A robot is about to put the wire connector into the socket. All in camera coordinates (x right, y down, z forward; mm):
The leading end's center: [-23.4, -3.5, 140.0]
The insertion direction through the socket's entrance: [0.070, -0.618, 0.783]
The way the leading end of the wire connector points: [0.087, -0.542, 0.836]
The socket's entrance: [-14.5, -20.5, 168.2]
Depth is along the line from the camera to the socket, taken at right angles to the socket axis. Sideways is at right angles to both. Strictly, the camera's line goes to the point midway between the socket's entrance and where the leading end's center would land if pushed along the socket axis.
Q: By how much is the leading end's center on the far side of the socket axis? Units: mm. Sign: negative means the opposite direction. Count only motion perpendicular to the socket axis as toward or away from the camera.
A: -2
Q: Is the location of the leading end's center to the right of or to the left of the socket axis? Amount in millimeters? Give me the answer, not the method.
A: left, 8 mm
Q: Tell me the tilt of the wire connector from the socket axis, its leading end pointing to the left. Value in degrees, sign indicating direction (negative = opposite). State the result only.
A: -2.6
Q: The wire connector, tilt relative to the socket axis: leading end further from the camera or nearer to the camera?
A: further
